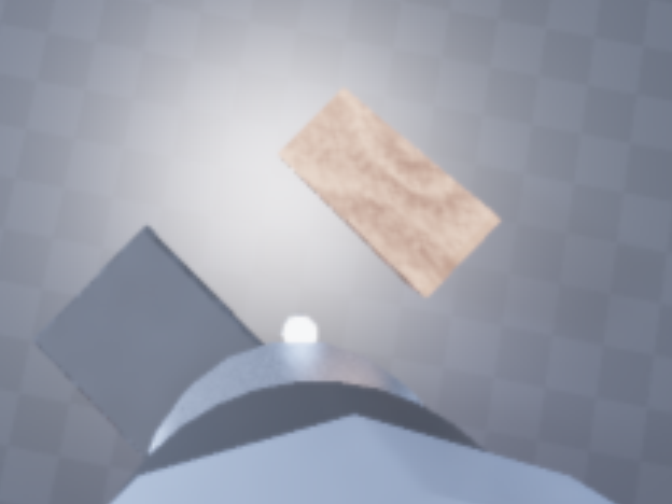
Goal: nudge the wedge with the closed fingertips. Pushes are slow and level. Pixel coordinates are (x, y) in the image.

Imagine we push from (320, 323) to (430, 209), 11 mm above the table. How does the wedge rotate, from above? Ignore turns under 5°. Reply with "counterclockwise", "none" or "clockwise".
counterclockwise
